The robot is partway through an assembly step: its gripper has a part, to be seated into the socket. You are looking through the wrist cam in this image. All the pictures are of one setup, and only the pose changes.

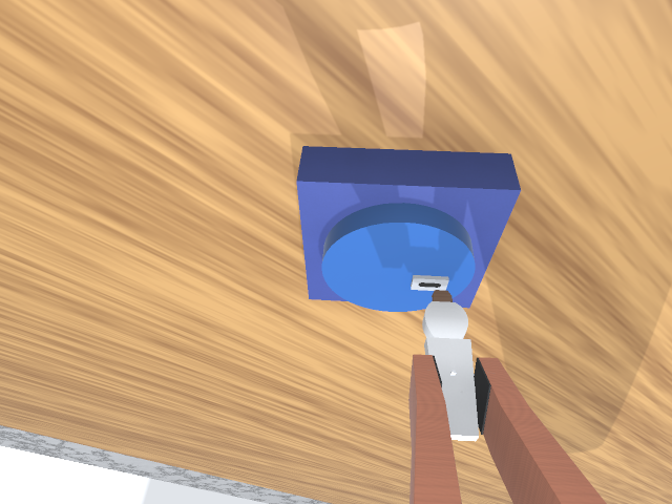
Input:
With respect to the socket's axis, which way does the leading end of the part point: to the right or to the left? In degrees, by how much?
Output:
left, 1°
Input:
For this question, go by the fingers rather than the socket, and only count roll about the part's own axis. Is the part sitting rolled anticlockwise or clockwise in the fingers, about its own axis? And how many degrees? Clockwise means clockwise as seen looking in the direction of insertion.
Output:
0°
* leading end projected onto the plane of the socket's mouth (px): (440, 285)

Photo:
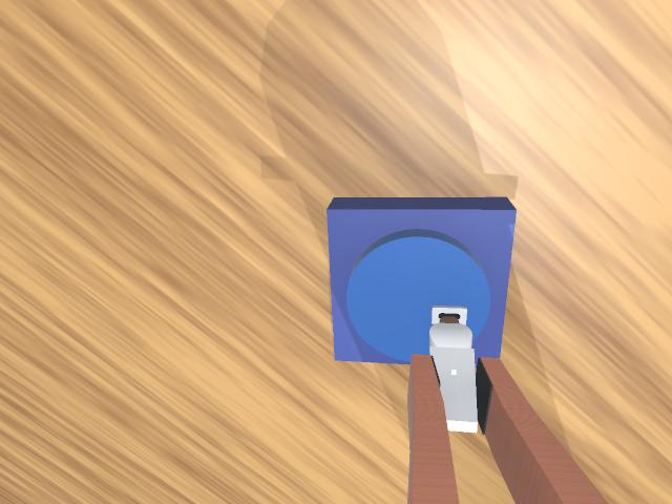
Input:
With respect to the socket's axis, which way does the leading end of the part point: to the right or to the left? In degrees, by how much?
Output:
right, 3°
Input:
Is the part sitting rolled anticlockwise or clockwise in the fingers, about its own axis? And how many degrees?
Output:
anticlockwise, 6°
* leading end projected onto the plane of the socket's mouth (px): (448, 316)

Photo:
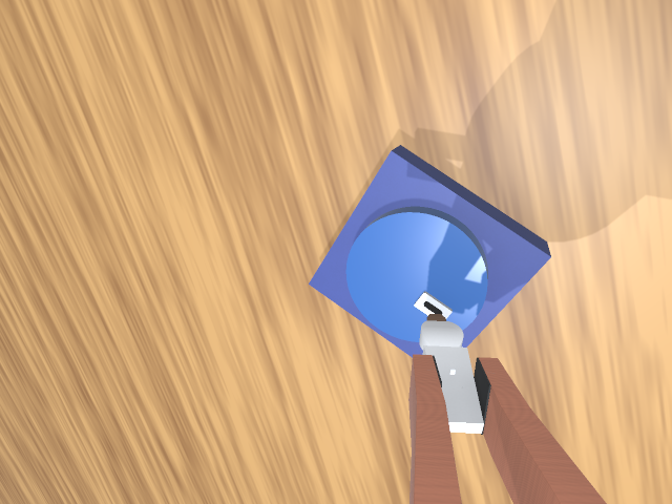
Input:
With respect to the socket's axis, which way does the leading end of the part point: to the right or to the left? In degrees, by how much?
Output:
left, 17°
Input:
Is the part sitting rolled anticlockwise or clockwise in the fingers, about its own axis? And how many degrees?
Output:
0°
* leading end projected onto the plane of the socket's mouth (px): (436, 311)

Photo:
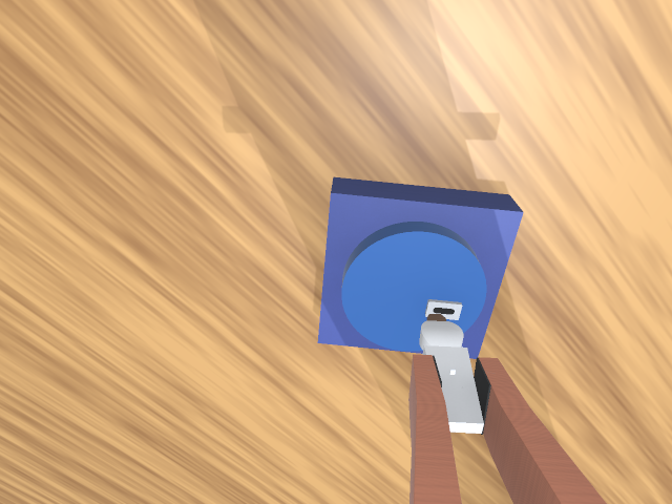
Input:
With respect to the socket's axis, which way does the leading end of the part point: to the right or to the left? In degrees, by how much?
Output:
0°
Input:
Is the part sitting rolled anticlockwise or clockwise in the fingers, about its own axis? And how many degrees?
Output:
0°
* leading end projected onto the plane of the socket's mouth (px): (434, 312)

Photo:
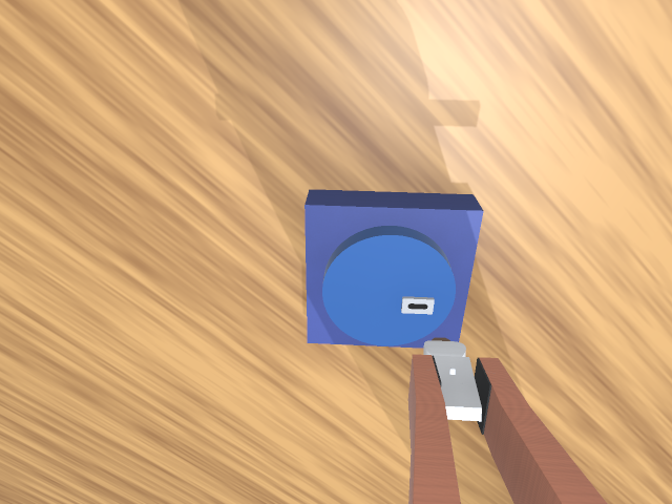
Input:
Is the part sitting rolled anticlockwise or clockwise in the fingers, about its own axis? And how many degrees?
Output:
anticlockwise, 2°
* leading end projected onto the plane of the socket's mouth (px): (434, 315)

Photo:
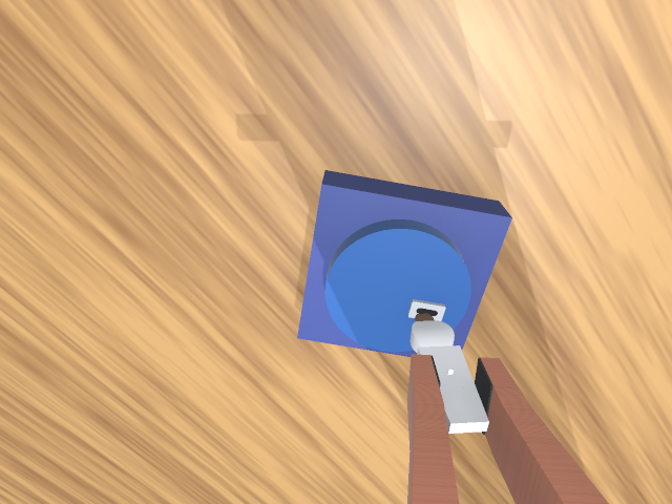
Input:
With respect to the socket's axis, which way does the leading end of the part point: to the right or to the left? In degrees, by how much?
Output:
left, 7°
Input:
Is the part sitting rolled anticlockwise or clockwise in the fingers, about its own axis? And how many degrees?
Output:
0°
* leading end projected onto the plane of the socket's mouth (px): (422, 314)

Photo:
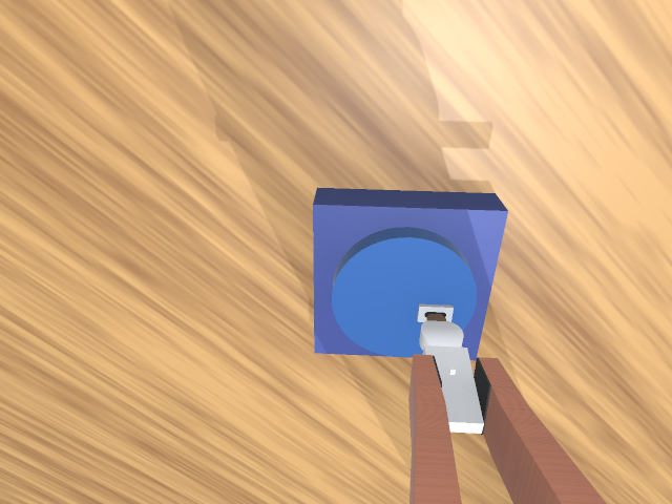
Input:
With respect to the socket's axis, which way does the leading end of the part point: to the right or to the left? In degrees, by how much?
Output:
0°
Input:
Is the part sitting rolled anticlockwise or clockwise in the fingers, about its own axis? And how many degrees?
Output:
0°
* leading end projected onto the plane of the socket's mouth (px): (435, 314)

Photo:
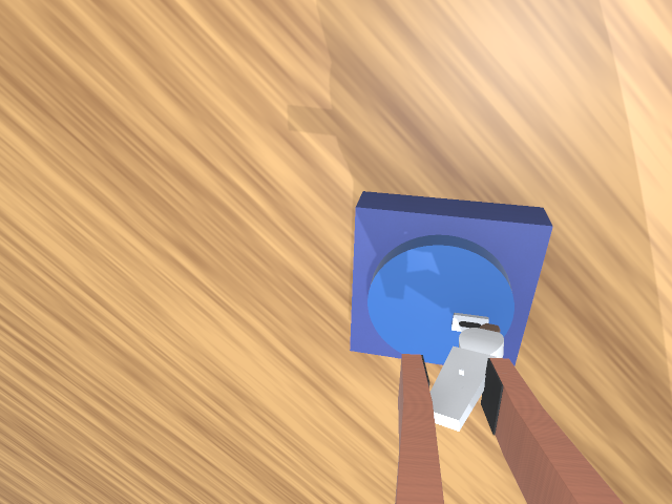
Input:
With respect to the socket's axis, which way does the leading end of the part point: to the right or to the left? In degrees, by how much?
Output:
right, 20°
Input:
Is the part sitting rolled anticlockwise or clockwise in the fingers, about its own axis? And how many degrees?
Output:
anticlockwise, 9°
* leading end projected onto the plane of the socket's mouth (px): (491, 321)
